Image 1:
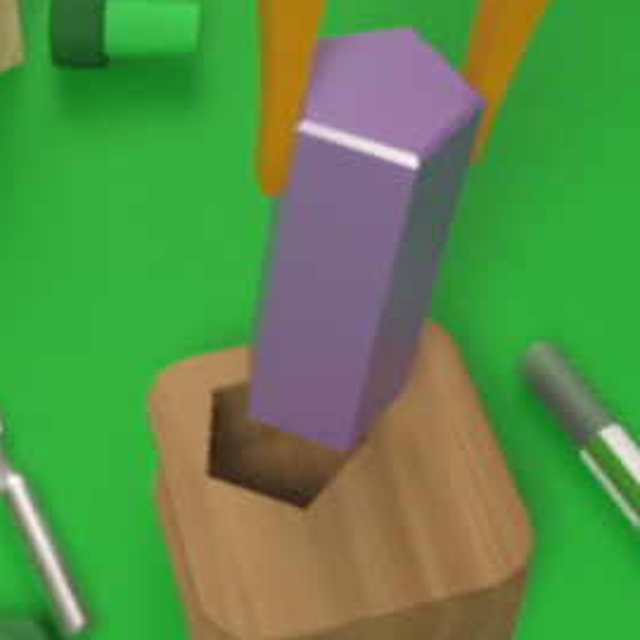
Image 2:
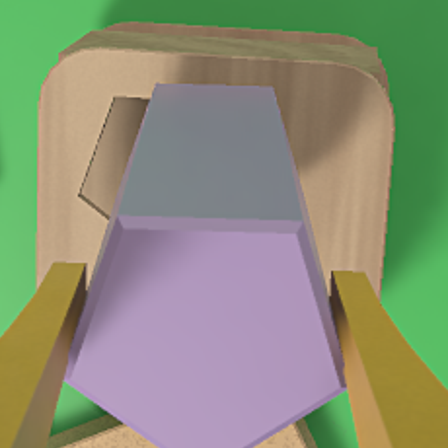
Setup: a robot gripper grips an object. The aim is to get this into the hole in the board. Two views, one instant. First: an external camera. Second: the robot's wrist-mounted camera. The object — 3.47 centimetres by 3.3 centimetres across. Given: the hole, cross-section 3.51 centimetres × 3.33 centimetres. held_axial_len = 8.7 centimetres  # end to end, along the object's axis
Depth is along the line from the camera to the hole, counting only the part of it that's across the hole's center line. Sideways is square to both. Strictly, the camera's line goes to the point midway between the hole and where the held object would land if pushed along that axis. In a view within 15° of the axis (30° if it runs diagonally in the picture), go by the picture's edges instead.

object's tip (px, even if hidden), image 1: (317, 383)
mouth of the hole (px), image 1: (280, 434)
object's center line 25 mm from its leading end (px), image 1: (334, 309)
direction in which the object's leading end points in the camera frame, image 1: [-0.09, 0.68, 0.73]
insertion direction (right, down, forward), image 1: [0.01, 0.65, 0.76]
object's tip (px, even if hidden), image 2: (211, 161)
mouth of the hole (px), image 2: (166, 174)
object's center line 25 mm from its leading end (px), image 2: (210, 197)
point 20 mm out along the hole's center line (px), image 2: (150, 203)
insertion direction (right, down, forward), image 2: [0.12, -0.24, 0.96]
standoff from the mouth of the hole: 8 mm
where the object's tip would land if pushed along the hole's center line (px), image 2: (216, 151)
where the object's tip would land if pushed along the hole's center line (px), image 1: (316, 404)

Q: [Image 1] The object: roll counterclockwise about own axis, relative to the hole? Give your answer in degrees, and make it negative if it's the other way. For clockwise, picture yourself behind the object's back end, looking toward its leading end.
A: +1

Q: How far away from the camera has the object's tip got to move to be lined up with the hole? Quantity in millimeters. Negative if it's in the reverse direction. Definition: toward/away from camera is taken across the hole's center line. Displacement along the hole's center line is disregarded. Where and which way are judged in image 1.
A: -8

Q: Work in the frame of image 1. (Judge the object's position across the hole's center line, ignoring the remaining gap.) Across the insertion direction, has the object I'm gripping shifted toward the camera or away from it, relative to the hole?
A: It has shifted away from the camera.

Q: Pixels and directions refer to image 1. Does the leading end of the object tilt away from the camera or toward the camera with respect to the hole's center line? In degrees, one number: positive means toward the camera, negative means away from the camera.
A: +2

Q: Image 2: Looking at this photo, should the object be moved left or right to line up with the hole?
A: It should be moved left.
